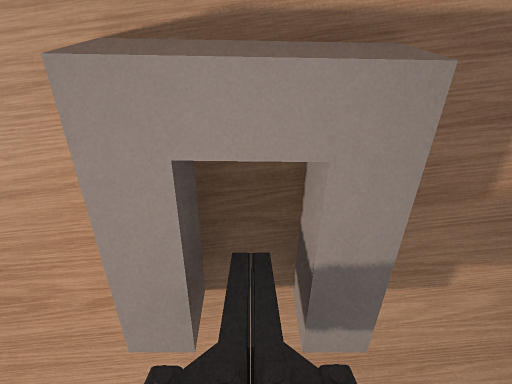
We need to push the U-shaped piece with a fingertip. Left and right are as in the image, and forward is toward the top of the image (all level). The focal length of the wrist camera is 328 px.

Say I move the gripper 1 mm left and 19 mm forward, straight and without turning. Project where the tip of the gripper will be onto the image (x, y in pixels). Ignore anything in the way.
(247, 236)

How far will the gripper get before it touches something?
All the way
